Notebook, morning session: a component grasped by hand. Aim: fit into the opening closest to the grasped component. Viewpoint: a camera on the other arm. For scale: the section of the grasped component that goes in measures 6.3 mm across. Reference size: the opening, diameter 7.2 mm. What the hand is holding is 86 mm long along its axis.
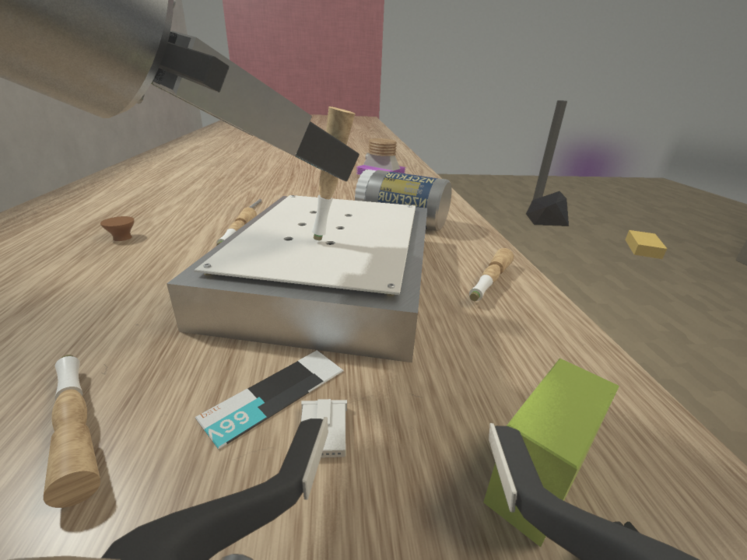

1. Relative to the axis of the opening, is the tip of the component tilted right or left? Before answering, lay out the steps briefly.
Tip at (317, 238)
50 mm back along its center line: (330, 169)
If it were straight, that would be at (315, 167)
The difference has a component of 15.6 px right
At about 1.54 px/mm, that's 15.6 / 1.54 = 10.1 mm
Its tail end leans asin(10.1 / 50) = 12° that way, so its tip points left
Final answer: Left
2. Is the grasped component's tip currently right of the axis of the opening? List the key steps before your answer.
Tip at (317, 238), opening at (330, 242)
Gap along the axis ≈ 2.8 mm
Pushed straight in, it lands at (317, 242)
Its miss has a component of 12.6 px left
Scale that way ≈ 1.4 px/mm
Offset = 12.6 / 1.4 = 9.0 mm
Final answer: No
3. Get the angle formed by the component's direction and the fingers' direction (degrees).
71°
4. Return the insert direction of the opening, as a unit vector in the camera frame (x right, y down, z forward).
[-0.04, 0.88, 0.48]
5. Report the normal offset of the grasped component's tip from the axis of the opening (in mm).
9.0 mm
